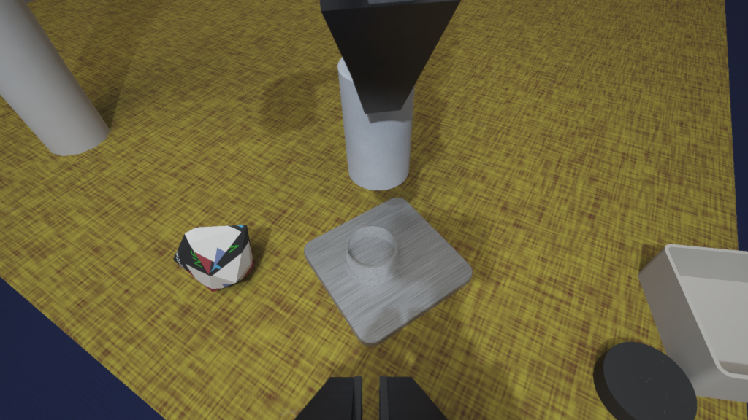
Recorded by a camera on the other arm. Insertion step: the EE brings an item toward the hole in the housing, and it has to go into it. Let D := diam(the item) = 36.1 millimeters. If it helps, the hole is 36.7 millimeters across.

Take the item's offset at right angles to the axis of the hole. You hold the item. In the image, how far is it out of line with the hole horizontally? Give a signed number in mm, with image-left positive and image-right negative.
-6.4 mm
